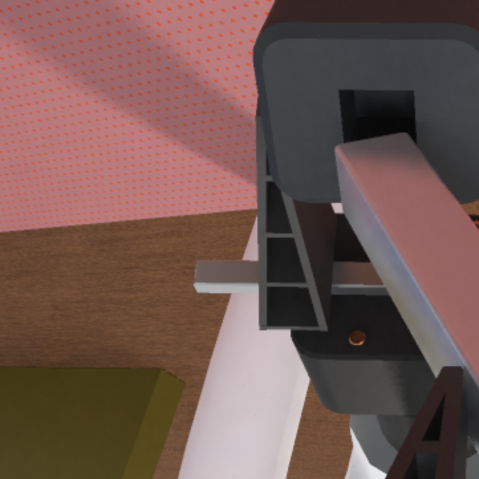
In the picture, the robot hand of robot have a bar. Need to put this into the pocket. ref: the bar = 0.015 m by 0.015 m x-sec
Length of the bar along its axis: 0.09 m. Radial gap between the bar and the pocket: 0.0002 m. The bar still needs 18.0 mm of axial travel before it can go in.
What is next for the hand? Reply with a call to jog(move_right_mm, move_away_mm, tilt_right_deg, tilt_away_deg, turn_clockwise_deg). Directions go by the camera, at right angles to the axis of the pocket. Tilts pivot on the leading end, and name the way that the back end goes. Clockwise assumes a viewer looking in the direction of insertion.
jog(-1.4, -1.2, -21, 8, 1)

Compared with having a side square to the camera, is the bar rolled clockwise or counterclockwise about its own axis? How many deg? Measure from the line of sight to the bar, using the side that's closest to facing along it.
Clockwise, 24 degrees

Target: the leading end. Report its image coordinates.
(375, 173)

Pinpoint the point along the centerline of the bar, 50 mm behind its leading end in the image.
(459, 304)

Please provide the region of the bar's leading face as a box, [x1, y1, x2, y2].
[333, 131, 414, 214]

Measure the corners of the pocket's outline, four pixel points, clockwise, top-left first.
(338, 89), (414, 90), (417, 159), (345, 158)

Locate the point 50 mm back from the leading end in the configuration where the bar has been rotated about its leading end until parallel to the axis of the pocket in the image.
(342, 322)

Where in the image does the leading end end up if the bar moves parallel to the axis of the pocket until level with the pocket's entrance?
(384, 132)
